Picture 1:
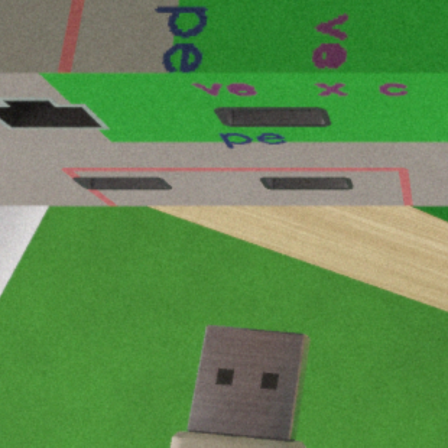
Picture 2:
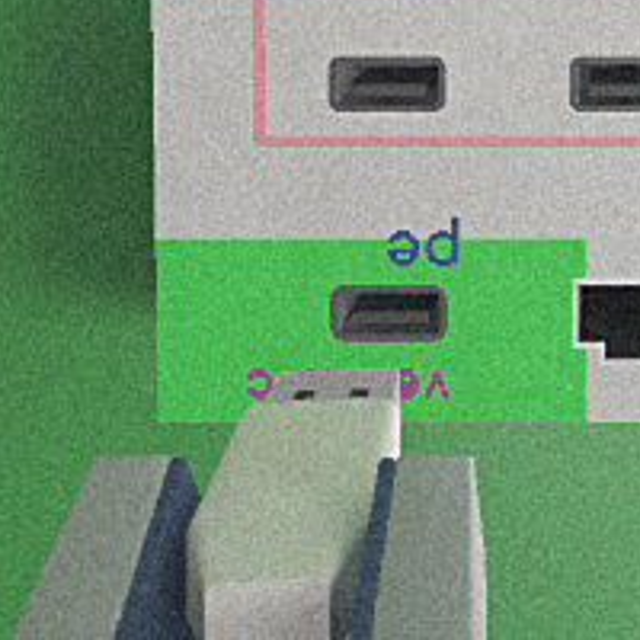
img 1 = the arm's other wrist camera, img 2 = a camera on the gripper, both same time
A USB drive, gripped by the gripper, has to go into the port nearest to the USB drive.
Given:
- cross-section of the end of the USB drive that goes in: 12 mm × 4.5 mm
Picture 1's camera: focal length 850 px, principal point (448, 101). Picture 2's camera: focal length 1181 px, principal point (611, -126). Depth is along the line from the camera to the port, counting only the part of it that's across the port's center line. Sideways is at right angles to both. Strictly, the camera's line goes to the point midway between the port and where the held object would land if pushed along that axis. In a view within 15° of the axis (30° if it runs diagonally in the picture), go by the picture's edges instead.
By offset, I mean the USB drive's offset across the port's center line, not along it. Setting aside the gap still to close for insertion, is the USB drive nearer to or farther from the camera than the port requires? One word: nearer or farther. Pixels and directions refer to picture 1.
farther

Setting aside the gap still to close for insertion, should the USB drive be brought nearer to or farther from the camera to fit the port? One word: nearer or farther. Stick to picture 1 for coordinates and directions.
nearer

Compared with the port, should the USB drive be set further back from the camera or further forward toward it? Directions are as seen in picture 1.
Further forward

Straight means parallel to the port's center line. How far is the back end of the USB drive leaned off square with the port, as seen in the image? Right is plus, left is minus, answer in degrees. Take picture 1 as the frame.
-4.6°

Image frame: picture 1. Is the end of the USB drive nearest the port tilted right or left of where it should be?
right

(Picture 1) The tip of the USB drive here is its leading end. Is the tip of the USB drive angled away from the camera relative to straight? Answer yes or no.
no
